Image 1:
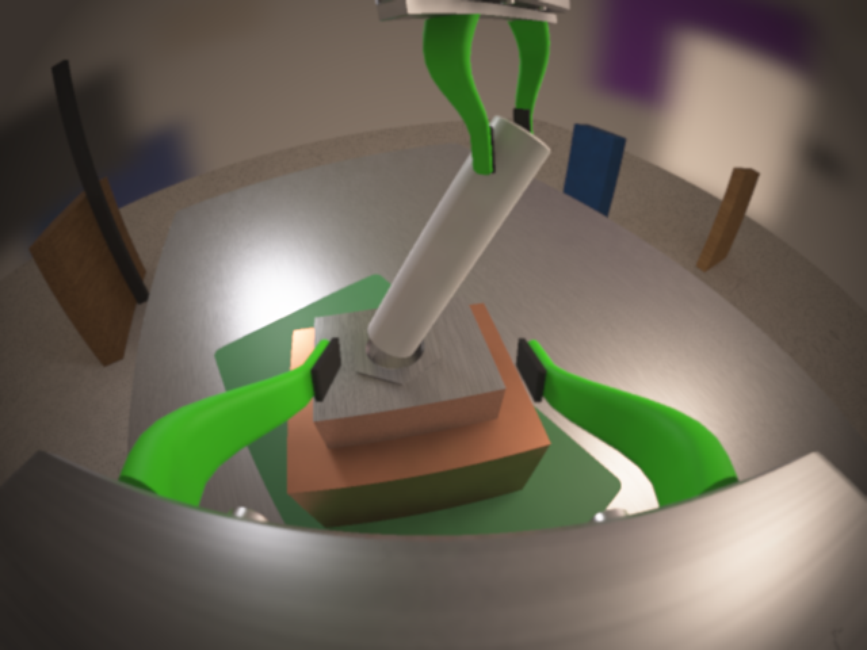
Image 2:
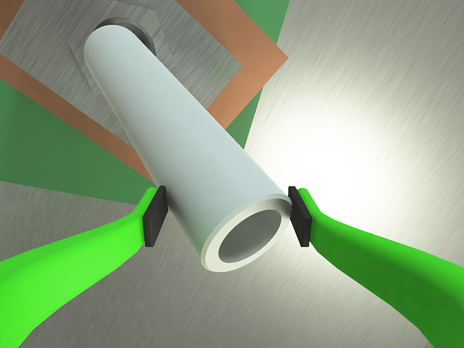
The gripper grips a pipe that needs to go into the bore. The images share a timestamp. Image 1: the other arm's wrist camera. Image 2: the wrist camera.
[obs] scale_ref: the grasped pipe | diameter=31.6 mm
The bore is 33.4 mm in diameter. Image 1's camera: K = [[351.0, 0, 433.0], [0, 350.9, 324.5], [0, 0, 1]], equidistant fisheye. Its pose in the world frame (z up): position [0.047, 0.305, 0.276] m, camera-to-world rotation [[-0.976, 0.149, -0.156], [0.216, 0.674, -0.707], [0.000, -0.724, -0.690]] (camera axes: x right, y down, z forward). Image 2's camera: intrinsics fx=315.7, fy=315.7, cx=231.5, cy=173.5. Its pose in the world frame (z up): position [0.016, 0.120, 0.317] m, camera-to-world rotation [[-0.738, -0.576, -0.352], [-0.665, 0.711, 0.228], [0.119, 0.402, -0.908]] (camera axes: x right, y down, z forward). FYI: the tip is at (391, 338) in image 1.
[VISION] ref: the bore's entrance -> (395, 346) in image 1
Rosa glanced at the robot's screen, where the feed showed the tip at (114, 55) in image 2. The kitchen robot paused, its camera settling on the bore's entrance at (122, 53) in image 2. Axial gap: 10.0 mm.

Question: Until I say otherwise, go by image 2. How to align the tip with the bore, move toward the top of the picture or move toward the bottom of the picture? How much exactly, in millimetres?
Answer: 1 mm up
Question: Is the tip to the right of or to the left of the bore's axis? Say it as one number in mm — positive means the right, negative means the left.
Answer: -3
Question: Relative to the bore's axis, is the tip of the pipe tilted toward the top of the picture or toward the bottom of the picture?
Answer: up
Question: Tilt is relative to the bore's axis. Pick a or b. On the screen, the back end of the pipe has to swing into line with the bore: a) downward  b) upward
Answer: b
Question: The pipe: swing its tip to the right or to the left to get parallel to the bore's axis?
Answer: right
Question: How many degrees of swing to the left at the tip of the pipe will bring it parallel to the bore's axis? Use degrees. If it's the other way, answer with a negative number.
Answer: -24.4
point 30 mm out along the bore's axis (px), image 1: (391, 310)
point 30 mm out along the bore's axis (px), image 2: (111, 56)
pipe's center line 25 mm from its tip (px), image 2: (128, 74)
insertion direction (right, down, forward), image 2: [-0.12, -0.40, 0.91]
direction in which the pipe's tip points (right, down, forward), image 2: [-0.51, -0.61, 0.60]
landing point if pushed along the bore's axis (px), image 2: (118, 54)
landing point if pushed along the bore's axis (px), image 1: (393, 349)
